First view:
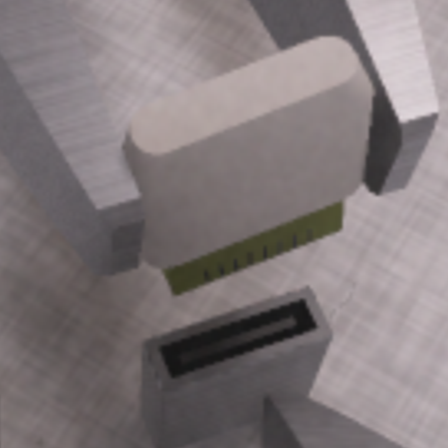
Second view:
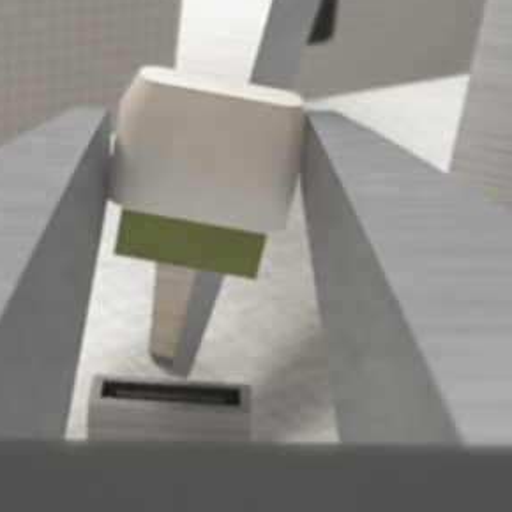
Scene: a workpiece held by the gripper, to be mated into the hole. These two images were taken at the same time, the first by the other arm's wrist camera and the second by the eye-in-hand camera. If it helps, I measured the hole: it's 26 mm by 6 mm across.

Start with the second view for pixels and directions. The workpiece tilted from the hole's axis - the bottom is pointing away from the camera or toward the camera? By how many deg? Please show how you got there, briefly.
If it were straight, the workpiece would be seen about 64° from end-on
It's seen about 61° from end-on
Its back end leans 64 - 61 = 3° toward the camera, so its bottom points away from the camera
Answer: away, 3°
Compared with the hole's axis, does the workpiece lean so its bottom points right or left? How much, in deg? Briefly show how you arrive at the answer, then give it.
Bottom at (185, 260)
30 mm back along its center line: (218, 103)
If it were straight, that would be at (196, 97)
The difference has a component of 22.2 px right
At about 6.05 px/mm, that's 22.2 / 6.05 = 3.7 mm
Its back end leans asin(3.7 / 30) = 7° that way, so its bottom points left
Answer: left, 7°
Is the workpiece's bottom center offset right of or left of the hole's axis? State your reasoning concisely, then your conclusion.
Bottom at (185, 260), hole at (171, 393)
Gap along the axis ≈ 27.5 mm
Pushed straight in, it lands at (176, 394)
Its miss has a component of 5.0 px right
Scale that way ≈ 5.4 px/mm
Offset = 5.0 / 5.4 = 0.9 mm
Answer: right
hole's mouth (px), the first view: (238, 337)
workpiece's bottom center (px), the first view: (250, 249)
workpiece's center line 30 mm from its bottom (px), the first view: (244, 112)
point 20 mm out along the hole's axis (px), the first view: (252, 277)
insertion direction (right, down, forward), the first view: [-0.01, 0.35, 0.94]
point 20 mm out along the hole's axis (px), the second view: (177, 297)
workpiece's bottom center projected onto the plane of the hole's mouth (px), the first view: (232, 336)
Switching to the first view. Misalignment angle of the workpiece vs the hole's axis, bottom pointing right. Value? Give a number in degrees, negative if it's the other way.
8
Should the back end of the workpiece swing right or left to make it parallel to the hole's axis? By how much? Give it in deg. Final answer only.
right, 8°
